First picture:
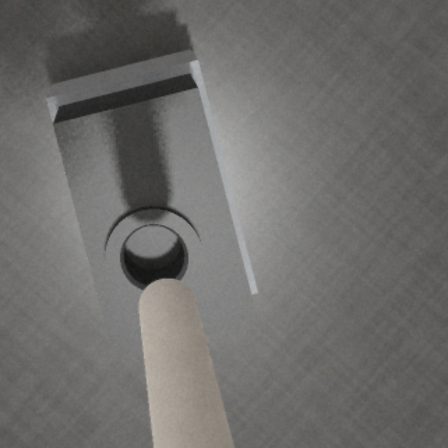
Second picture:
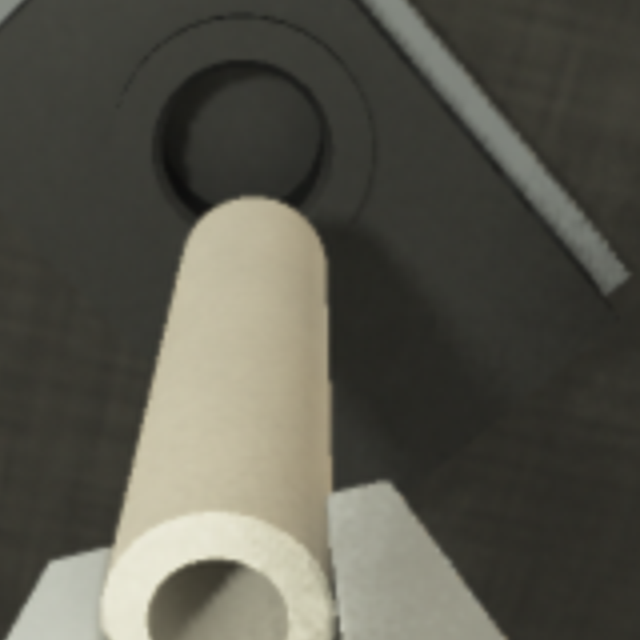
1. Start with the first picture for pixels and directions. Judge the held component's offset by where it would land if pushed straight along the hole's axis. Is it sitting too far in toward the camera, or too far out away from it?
Too far in toward the camera
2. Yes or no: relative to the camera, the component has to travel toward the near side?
No
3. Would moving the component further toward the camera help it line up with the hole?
No
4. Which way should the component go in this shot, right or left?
It should go left.
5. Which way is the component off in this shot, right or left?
It's off to the right.
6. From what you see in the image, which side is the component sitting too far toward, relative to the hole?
The right
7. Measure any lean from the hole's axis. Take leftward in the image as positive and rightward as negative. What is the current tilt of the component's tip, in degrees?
2°
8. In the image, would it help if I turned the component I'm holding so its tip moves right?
Yes
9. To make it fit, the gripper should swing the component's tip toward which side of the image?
Right
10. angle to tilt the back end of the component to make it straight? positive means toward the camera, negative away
+2°
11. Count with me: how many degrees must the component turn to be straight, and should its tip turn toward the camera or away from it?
2 degrees, away from the camera.
